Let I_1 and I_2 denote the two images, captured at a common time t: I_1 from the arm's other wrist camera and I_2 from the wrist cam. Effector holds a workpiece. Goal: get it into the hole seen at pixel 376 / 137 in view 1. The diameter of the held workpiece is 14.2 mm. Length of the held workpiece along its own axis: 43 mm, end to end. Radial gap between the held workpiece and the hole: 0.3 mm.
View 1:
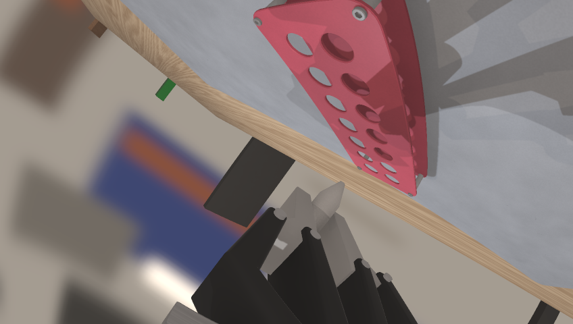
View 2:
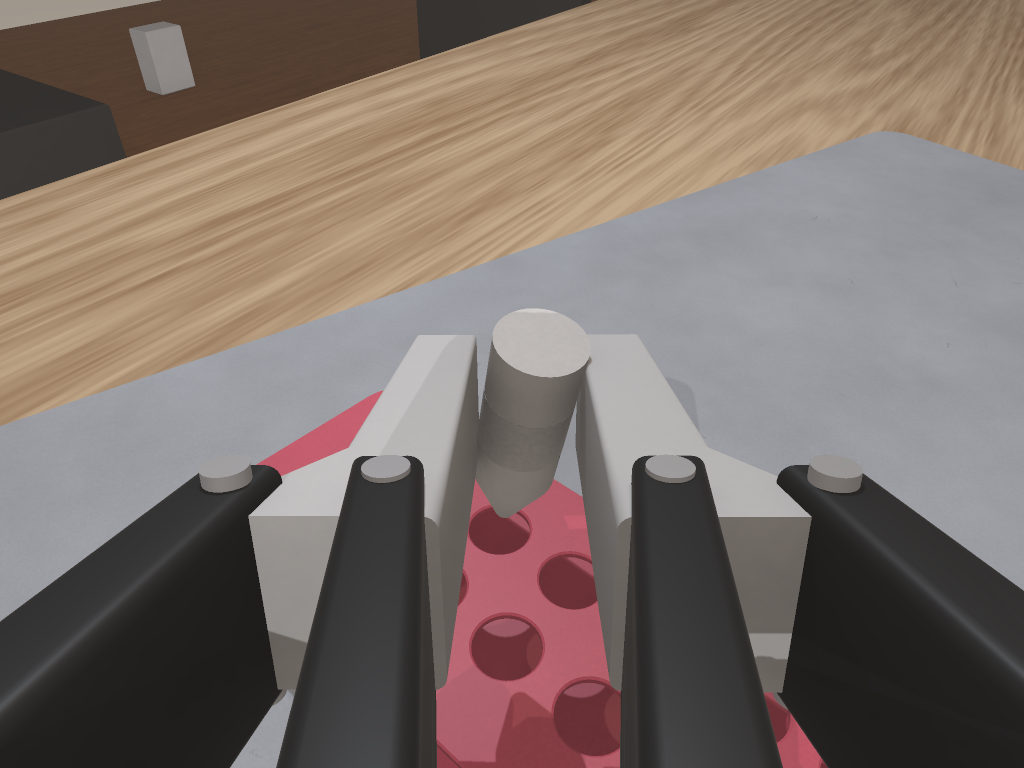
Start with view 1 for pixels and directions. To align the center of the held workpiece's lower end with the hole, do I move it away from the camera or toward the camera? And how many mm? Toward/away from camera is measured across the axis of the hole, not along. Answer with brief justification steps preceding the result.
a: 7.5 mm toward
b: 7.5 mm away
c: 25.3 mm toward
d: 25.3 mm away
View 1: tip at (342, 183), hole at (376, 137)
View 2: tip at (504, 509), hole at (507, 645)
Let g be the gap along the axis, d the offset away from view 1's camera, and s the offset to the right in view 1
s ≈ -2.0 mm
In view 1 it looks 33.2 mm out along the axis: 0.93 g + 0.38 d = 33.2
In view 2 it looks 23.6 mm out along the axis: 0.52 g + 0.8 d - 0.31 s = 23.6
Solving: g = 32.6 mm, d = 7.5 mm
Final answer: a
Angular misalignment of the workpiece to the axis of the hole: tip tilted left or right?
right
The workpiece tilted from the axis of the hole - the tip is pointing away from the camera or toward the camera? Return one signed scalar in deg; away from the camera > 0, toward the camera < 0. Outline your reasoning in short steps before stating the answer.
If it were straight, the workpiece would be seen about 82° from end-on
It's seen about 72° from end-on
Its tail end leans 82 - 72 = 10° toward the camera, so its tip points away from the camera
Final answer: 10
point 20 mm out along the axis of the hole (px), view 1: (359, 164)
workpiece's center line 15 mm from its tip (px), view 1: (327, 202)
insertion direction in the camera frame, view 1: [0.59, -0.81, 0.08]
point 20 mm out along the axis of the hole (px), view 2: (507, 586)
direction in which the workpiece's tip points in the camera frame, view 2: [-0.13, 0.68, 0.72]
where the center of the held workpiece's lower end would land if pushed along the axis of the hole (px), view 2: (503, 612)
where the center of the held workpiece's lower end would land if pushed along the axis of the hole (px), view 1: (371, 139)
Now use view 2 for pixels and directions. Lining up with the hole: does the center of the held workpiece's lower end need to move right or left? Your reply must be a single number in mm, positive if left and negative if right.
-0.8
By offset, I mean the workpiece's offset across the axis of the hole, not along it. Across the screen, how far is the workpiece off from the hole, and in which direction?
0.8 mm to the left
